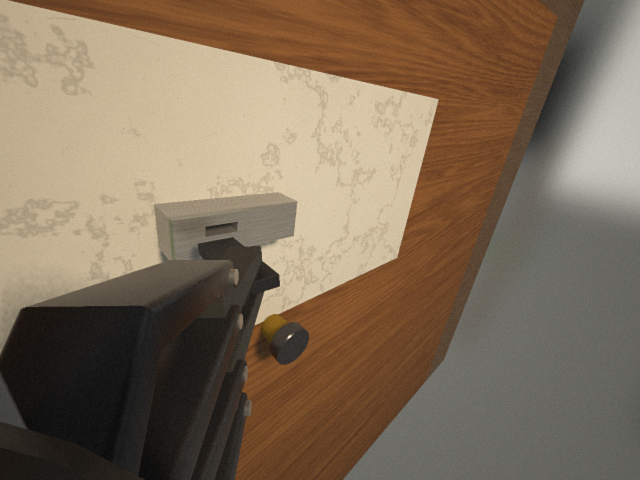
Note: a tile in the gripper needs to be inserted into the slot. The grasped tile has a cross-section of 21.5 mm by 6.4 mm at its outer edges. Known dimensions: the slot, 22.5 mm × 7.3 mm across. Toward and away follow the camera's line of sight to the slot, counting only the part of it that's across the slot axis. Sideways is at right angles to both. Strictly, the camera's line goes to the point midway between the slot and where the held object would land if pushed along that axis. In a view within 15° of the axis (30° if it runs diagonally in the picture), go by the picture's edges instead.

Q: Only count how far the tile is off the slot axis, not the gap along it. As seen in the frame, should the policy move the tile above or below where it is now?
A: Above
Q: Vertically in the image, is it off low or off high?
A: Low
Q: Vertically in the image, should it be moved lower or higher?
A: Higher
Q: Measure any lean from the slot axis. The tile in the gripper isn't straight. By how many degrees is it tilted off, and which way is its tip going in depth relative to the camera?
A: 12°, tip away from the camera
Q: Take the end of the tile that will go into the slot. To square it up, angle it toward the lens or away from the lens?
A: Toward the lens
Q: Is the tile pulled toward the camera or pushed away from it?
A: pulled
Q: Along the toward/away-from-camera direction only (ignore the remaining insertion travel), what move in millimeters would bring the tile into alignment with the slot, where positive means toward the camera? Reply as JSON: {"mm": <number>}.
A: {"mm": -3.4}
